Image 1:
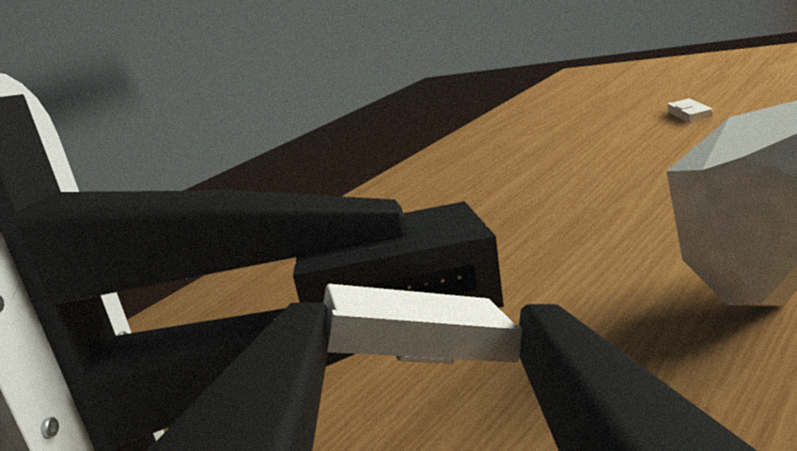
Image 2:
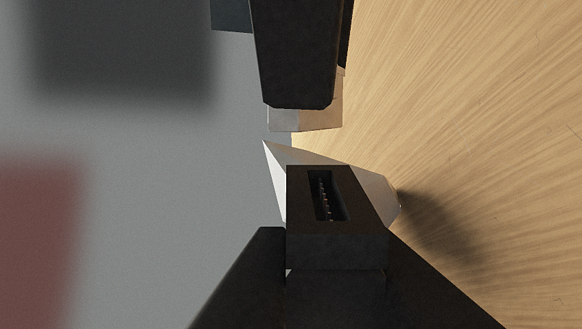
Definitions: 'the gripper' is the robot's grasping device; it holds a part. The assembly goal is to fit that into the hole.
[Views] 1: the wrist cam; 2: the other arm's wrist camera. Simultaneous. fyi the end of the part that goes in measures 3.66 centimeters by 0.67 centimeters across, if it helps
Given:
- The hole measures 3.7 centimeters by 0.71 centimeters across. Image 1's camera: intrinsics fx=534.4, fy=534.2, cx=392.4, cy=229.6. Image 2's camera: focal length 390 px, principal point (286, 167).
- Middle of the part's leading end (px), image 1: (408, 305)
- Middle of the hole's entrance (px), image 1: (401, 291)
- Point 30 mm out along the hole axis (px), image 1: (420, 357)
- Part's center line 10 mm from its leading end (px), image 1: (422, 326)
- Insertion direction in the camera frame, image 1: [-0.10, -0.31, 0.95]
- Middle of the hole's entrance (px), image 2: (325, 190)
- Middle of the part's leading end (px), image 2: (311, 129)
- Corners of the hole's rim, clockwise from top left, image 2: (306, 170), (331, 170), (351, 220), (316, 220)
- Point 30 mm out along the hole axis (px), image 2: (328, 64)
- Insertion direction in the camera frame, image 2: [0.00, 0.96, 0.27]
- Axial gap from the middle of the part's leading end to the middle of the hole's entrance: 15.2 mm
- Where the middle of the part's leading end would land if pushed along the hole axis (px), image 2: (310, 190)
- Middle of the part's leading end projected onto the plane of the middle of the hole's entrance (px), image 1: (400, 278)
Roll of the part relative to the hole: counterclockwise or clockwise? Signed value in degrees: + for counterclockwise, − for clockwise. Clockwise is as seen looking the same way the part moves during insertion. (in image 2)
-21
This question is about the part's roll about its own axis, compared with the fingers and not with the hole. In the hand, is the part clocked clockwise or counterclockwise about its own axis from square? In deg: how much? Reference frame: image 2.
10° clockwise
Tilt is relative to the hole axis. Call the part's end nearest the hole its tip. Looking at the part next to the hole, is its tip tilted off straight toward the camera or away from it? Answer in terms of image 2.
Its tip is tilted off toward the camera.
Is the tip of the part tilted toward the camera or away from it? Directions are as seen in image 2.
toward
